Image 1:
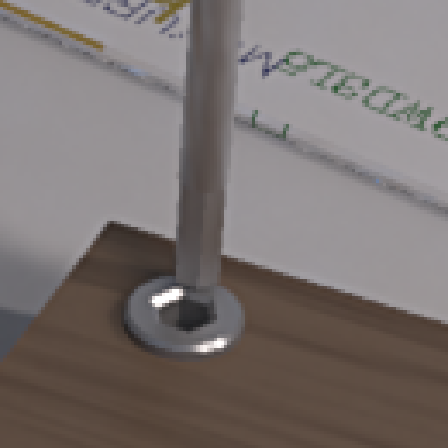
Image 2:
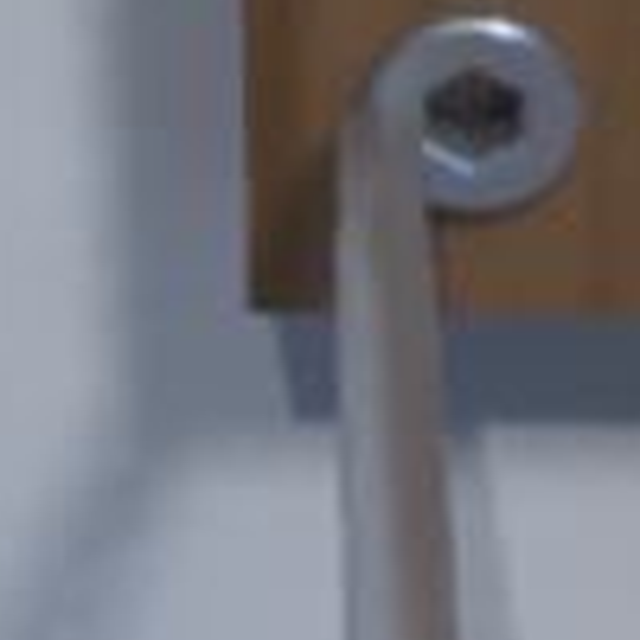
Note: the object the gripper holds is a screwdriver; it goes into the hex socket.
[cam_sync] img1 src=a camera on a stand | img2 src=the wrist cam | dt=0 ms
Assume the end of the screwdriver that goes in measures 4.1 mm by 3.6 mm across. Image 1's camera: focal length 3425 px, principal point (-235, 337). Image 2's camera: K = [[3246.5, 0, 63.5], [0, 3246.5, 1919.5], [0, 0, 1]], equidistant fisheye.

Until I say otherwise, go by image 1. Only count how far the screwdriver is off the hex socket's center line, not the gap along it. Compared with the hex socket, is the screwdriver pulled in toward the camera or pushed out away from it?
Pushed out
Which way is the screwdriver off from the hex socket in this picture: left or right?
right
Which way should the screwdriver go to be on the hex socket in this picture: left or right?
left
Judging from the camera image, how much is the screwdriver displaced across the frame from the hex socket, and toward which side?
0.7 mm toward the right
